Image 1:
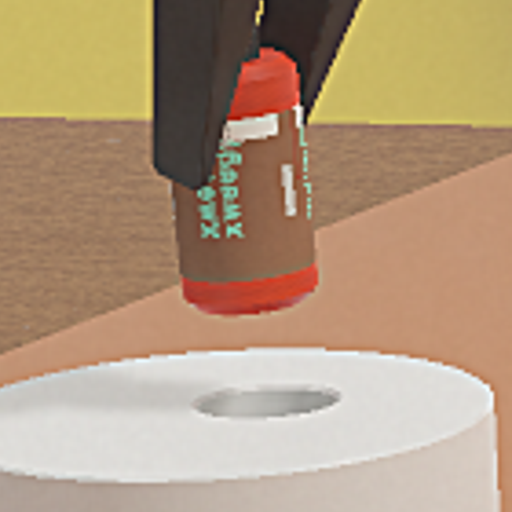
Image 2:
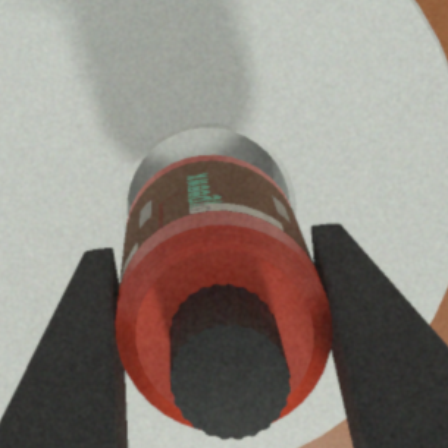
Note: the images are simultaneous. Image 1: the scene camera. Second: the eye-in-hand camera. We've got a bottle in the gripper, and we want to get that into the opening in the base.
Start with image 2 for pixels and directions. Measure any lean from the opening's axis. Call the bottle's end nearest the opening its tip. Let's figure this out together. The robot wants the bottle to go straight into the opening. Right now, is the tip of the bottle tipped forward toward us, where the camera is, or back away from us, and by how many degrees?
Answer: Back away from us, 1.6 degrees.

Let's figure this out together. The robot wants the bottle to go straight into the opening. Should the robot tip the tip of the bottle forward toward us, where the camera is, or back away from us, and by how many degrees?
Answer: Forward toward us, 1.6 degrees.

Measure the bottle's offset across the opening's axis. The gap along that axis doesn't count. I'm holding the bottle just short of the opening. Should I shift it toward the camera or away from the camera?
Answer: I should shift it away from the camera.

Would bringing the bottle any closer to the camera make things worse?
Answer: Yes

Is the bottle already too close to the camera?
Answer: Yes

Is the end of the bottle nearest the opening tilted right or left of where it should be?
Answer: right

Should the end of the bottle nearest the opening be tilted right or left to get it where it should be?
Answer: left

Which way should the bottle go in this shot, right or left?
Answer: It should go right.

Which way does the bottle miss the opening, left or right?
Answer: left
